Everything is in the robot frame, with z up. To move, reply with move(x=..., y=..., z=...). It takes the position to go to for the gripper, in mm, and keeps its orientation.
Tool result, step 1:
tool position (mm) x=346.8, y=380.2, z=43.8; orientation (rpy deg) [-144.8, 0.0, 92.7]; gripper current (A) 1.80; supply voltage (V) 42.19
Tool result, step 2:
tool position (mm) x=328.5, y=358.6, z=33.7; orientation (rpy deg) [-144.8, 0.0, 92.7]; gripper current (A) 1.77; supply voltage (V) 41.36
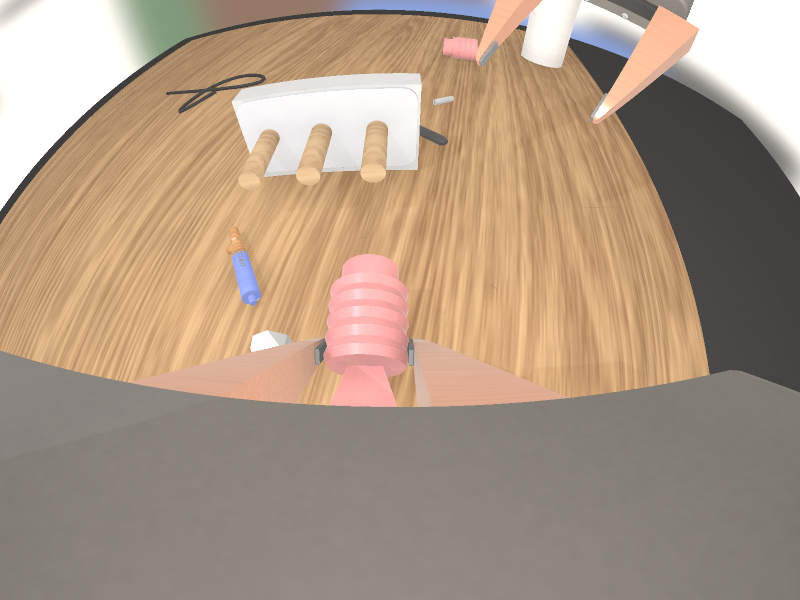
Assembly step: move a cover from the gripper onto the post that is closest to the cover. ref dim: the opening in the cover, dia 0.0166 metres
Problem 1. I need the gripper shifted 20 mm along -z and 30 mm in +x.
move(x=358.5, y=358.6, z=13.7)
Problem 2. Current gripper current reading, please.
1.77 A
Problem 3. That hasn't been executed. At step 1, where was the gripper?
x=346.8, y=380.2, z=43.8
